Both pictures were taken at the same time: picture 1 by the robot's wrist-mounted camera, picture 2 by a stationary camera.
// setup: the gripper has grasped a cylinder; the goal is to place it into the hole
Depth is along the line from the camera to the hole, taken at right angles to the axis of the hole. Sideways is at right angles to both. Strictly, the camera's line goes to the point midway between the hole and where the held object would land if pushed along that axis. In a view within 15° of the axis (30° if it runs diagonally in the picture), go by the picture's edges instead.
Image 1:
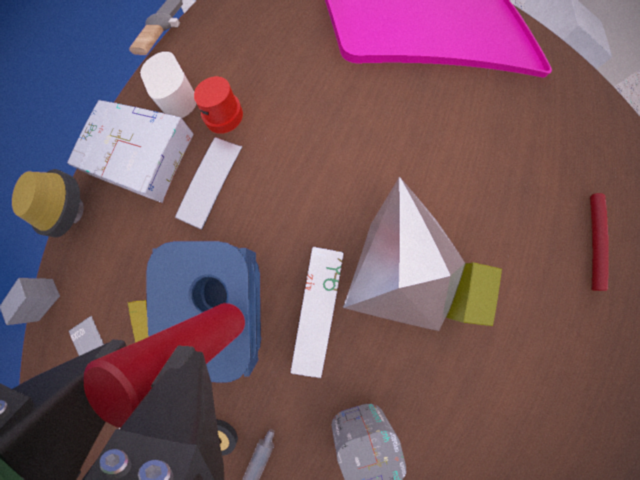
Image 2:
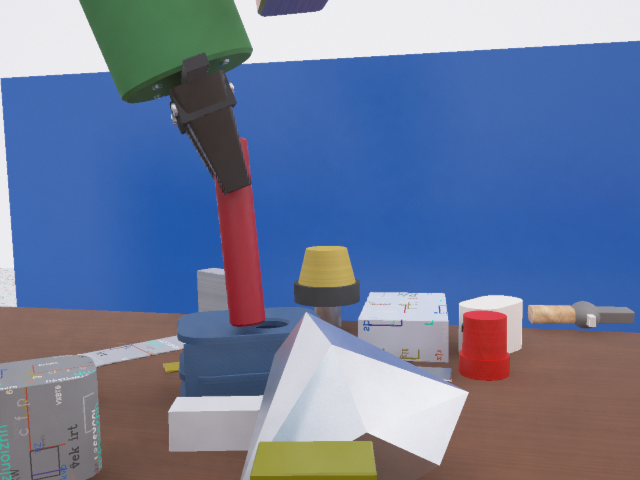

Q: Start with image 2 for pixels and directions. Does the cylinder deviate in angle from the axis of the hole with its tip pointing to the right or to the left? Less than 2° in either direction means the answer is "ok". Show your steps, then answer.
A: Tip at (248, 323)
50 mm back along its center line: (238, 231)
If it were straight, that would be at (245, 231)
The difference has a component of 6.9 px to the left
At about 1.88 px/mm, that's 6.9 / 1.88 = 3.7 mm
Its tail end leans asin(3.7 / 50) = 4° that way, so its tip points to the right
Final answer: right

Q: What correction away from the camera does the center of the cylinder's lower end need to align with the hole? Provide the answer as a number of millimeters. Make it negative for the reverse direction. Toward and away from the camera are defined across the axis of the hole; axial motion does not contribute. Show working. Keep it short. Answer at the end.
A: Image 2: tip at (248, 323), hole at (269, 323)
Image 1: tip at (228, 320), hole at (208, 296)
Let g be the gap along the axis, d the offset away from image 2's camera, and s the offset to the right in image 2
s ≈ -11.6 mm
In image 2 it looks 0.1 mm out along the axis: 0.97 g + 0.23 d = 0.1
In image 1 it looks -8.0 mm out along the axis: 0.33 g + 0.9 d - 0.28 s = -8.0
Solving: g = 3.4 mm, d = -13.7 mm
Final answer: 13.7

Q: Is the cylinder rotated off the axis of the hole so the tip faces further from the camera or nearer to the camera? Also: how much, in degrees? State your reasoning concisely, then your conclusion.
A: If it were straight, the cylinder would be seen about 76° from end-on
It's seen about 80° from end-on
Its tail end leans 80 - 76 = 4° further from the camera, so its tip points nearer to the camera
Final answer: nearer, 4°
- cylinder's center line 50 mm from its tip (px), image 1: (187, 346)
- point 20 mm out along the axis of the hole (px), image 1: (195, 298)
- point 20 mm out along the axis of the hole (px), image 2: (268, 288)
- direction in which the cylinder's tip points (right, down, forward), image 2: [0.10, 0.99, 0.06]
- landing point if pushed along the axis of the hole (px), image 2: (248, 329)
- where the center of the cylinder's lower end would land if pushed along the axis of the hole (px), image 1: (230, 319)

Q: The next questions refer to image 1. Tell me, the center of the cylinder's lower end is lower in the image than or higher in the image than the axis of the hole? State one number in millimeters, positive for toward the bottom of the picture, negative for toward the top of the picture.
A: 16.5

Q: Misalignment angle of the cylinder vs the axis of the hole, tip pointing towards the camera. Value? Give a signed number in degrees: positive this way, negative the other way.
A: 5
